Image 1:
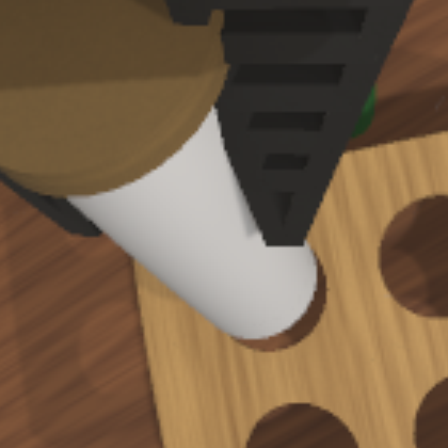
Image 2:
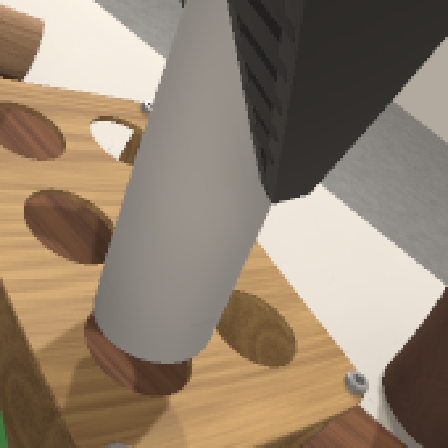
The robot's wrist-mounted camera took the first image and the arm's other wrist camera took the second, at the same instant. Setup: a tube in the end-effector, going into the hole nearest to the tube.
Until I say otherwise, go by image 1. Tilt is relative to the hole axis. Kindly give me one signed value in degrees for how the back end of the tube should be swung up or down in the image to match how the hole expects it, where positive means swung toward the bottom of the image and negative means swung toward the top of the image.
+12°
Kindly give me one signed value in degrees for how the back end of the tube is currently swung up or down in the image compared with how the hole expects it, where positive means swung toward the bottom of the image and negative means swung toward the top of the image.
-12°
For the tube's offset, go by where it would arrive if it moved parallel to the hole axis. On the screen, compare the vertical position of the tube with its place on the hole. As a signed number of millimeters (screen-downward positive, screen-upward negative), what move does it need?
+1.6 mm
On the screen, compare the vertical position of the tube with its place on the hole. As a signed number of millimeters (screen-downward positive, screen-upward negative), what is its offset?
-1.6 mm
